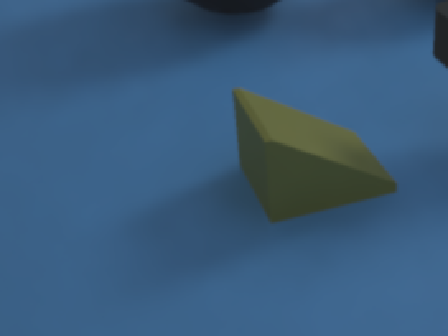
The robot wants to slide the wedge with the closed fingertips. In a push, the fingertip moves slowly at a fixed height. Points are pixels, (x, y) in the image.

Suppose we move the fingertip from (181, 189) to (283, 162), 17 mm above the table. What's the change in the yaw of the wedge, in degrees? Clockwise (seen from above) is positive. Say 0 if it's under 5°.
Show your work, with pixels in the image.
In the image, it goes mostly right.
The center of mass is at (299, 155). Projected to the push's height, it's at (298, 129).
The push's line passes below the center of mass.
Pushing right, below the center of mass, turns it counterclockwise.
Answer: -24
